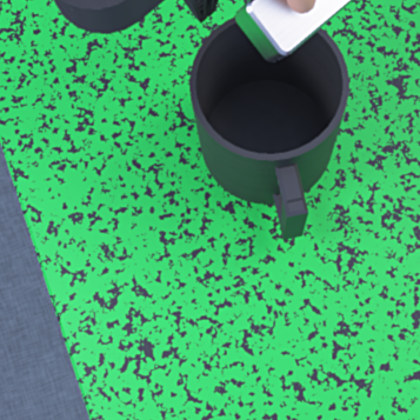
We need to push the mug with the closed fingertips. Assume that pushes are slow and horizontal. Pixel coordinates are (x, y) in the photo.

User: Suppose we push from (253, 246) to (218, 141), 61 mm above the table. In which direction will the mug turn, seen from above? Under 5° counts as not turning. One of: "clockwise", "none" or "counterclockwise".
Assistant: clockwise
